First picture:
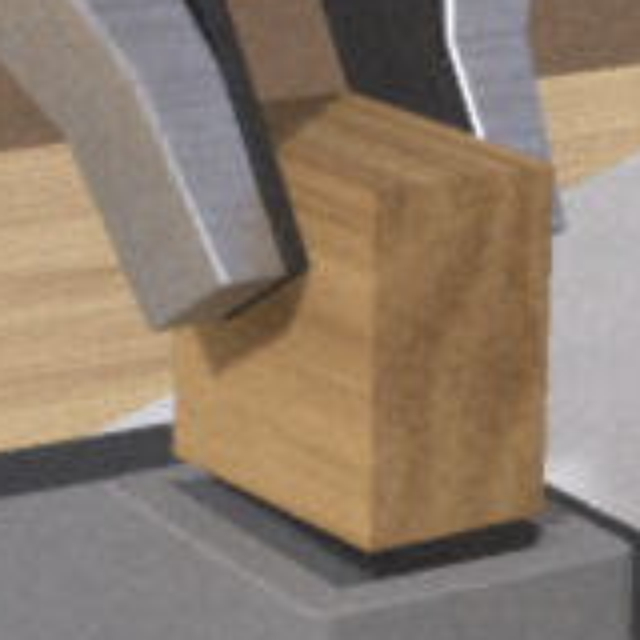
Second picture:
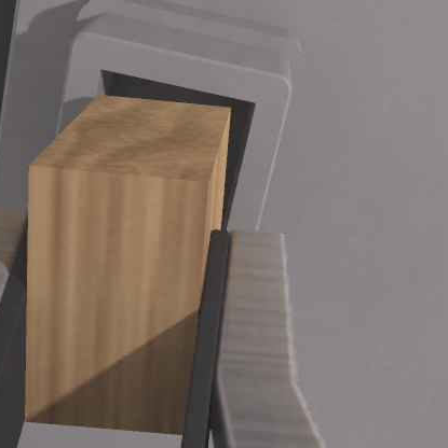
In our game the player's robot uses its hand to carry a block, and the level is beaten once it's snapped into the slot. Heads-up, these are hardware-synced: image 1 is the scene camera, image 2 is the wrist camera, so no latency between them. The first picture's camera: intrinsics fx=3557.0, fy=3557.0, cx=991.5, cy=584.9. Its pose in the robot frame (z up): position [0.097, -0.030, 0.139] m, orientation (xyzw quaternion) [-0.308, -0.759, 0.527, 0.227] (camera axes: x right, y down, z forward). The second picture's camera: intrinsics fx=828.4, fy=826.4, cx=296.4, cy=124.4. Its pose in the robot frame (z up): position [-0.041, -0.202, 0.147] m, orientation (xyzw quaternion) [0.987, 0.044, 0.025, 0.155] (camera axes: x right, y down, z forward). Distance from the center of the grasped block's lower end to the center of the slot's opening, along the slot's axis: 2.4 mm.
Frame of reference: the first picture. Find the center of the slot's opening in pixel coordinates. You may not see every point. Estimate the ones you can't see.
(362, 511)

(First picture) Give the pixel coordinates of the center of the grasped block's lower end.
(356, 483)

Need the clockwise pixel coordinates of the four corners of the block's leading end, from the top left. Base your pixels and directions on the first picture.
(173, 454), (343, 421), (543, 512), (370, 551)

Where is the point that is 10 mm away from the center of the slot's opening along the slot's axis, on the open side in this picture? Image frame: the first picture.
(357, 384)

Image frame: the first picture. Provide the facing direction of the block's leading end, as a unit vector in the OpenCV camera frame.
[-0.07, 0.94, 0.34]

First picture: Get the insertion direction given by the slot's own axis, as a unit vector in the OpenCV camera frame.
[-0.02, 0.94, 0.34]

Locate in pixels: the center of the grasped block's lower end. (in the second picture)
(158, 202)

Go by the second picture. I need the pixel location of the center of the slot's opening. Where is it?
(156, 195)

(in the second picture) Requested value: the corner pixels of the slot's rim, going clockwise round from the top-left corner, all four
(100, 69), (255, 103), (207, 309), (63, 281)

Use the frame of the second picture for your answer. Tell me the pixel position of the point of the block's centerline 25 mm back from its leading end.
(116, 298)

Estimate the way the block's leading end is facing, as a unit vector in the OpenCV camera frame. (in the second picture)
[0.00, -0.27, 0.96]

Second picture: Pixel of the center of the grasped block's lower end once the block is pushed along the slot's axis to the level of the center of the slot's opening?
(161, 195)

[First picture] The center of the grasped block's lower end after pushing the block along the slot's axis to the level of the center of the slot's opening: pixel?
(357, 513)

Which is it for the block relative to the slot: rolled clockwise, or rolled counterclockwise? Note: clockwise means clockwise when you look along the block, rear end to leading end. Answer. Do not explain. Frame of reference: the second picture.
Counterclockwise

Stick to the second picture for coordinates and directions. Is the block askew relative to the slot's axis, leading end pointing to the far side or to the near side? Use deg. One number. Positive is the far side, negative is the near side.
2

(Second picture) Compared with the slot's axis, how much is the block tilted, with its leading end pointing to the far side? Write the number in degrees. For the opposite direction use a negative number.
2

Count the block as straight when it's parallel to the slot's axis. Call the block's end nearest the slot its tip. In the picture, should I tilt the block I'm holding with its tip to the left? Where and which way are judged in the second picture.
Yes

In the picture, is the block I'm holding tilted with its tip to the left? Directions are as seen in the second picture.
No

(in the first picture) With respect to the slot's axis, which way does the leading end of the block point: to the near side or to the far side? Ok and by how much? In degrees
Far side, 1°

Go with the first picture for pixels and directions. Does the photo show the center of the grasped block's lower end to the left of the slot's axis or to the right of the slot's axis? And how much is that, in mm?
Left, 0.4 mm

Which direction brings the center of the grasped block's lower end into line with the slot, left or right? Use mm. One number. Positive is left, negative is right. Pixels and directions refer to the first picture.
-0.4
